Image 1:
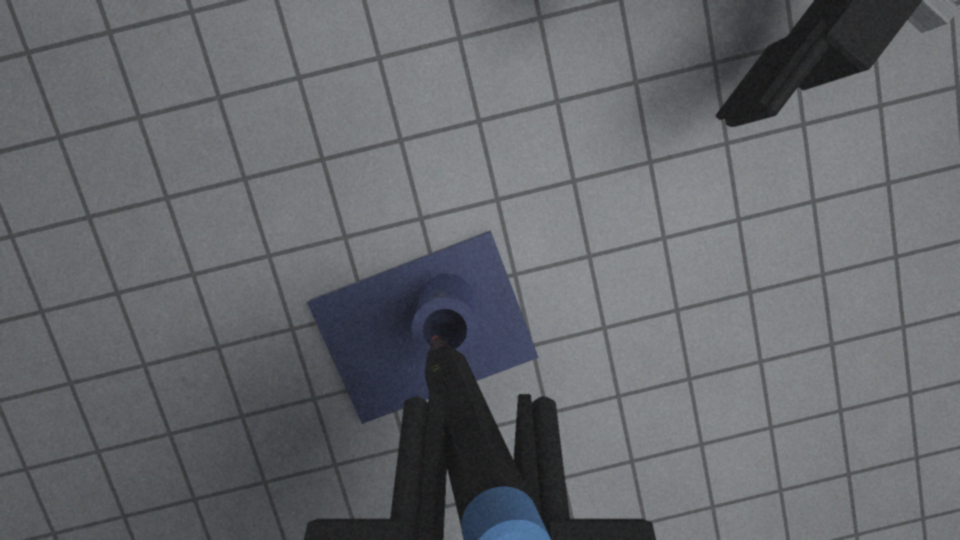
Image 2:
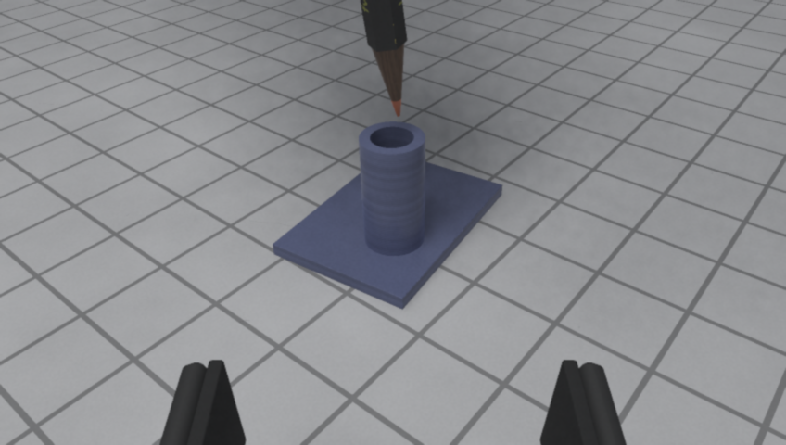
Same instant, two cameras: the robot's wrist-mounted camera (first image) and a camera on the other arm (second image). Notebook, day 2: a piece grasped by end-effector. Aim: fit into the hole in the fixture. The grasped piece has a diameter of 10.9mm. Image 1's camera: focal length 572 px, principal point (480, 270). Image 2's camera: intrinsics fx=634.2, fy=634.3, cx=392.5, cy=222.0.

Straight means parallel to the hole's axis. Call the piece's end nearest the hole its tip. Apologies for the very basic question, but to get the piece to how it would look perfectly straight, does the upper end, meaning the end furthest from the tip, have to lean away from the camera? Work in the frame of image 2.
Yes
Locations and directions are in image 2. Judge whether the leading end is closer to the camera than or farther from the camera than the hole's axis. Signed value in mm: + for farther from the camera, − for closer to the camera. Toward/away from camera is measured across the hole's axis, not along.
2
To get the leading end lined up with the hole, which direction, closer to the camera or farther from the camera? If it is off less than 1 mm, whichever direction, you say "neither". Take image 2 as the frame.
closer
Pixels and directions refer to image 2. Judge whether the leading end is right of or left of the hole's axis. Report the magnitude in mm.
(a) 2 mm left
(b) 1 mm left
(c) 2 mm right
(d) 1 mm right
c
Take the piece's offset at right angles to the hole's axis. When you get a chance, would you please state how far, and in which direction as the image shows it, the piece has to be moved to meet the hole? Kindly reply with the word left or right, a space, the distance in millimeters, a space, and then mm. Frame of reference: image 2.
left 2 mm
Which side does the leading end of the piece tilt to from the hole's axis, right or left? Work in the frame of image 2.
right
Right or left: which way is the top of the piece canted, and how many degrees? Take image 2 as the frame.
Left, 7 degrees
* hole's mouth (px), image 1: (445, 330)
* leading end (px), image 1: (435, 337)
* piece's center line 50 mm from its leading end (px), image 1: (460, 410)
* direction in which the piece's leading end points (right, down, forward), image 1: [-0.18, -0.18, 0.97]
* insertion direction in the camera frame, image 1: [-0.04, -0.18, 0.98]
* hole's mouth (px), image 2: (391, 137)
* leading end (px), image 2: (398, 115)
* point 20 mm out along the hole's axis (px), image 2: (390, 73)
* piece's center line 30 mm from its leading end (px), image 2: (383, 18)
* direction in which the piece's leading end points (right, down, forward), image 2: [0.14, 0.74, 0.65]
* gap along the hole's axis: 6 mm
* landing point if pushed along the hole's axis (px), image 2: (398, 134)
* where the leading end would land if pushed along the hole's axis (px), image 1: (435, 330)
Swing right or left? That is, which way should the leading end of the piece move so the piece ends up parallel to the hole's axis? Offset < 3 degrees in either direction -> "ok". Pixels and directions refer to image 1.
right
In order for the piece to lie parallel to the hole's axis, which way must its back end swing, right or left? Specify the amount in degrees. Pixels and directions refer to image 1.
left, 8 degrees
